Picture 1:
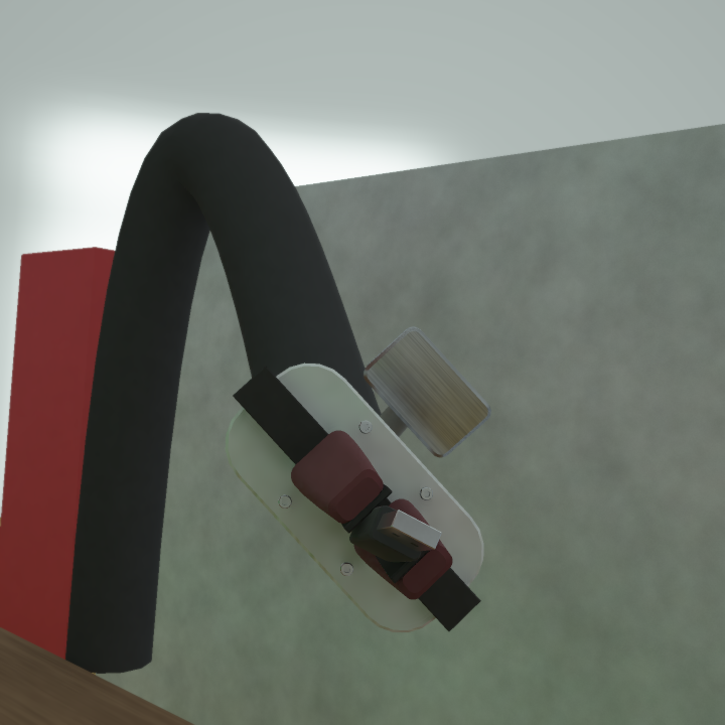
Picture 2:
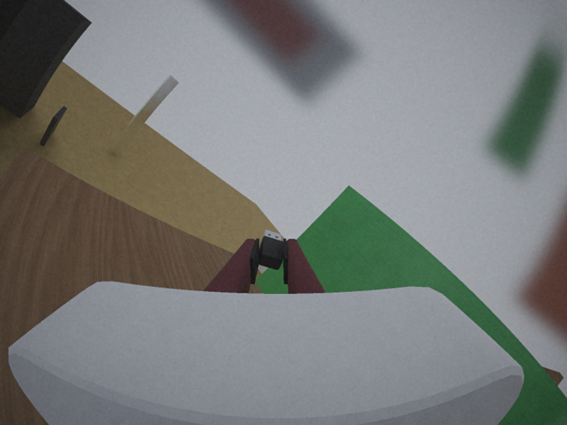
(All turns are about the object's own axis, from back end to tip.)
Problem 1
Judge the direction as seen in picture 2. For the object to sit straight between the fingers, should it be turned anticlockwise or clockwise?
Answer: anticlockwise
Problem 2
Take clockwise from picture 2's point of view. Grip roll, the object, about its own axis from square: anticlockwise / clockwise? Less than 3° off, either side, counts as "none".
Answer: clockwise
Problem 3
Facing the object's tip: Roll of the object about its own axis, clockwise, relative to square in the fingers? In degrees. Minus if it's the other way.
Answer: -20
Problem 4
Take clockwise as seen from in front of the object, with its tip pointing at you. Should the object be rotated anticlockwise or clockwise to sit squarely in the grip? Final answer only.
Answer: clockwise
